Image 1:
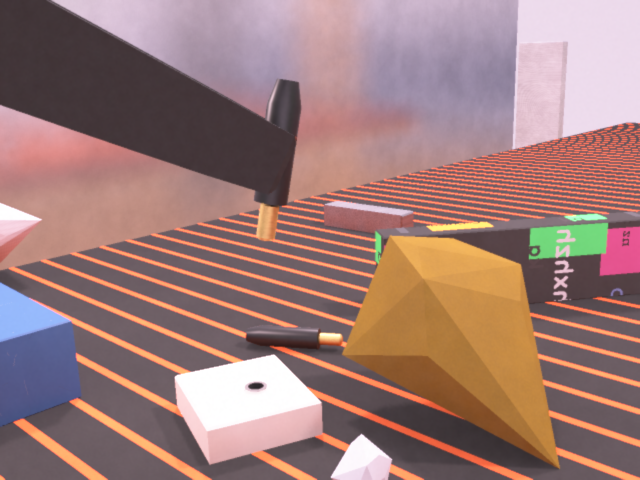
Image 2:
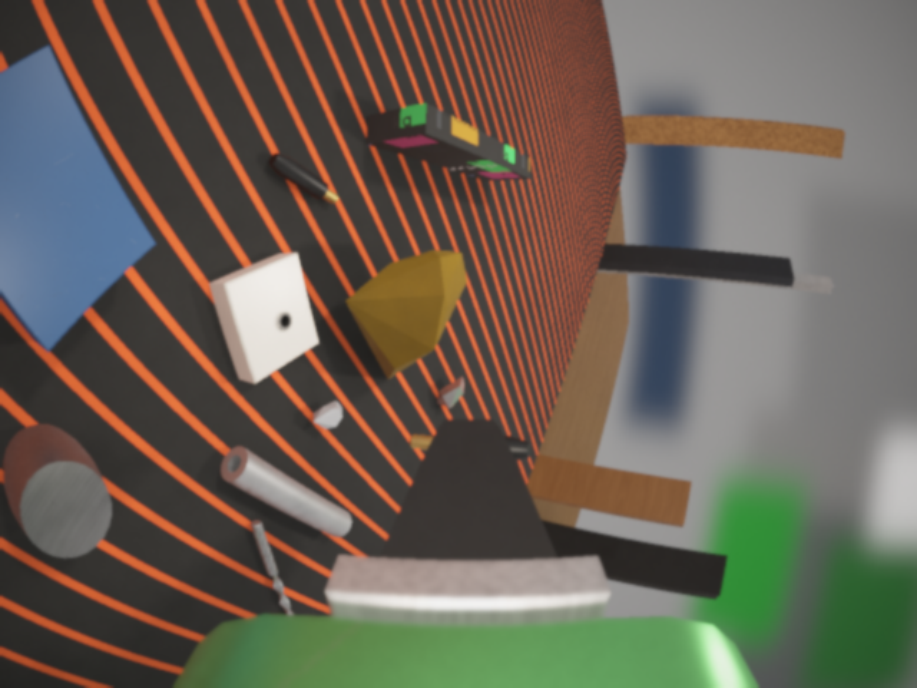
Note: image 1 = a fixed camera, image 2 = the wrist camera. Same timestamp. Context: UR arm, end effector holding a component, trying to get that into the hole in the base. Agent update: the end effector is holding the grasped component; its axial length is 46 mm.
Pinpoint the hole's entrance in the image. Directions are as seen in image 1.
(255, 386)
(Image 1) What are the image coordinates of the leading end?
(265, 239)
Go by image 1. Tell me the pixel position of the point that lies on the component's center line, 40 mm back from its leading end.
(284, 101)
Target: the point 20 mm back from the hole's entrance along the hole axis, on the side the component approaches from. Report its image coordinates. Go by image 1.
(253, 336)
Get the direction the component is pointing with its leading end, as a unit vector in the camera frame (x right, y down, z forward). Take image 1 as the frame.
[-0.15, 0.97, 0.17]
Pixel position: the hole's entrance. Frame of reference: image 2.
(285, 321)
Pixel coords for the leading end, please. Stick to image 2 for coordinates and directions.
(411, 441)
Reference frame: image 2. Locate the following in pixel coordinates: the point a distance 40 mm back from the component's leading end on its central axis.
(512, 449)
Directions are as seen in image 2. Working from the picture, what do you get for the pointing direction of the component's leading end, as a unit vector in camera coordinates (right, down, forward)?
[-0.95, -0.01, 0.31]
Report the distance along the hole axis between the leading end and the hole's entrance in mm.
67 mm
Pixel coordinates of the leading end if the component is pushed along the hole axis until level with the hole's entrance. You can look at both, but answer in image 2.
(296, 408)
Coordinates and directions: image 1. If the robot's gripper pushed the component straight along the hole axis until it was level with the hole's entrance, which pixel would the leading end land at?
(275, 445)
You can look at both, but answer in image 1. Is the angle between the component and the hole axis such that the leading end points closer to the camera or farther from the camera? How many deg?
closer, 4°
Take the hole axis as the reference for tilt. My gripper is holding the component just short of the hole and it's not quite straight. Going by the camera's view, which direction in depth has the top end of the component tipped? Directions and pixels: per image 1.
Away from the camera
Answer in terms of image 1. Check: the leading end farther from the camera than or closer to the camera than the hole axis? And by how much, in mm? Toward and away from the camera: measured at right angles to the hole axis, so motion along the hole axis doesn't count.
closer, 42 mm
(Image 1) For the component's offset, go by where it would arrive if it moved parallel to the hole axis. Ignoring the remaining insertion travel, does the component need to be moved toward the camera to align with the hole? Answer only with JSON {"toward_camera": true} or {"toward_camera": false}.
{"toward_camera": false}
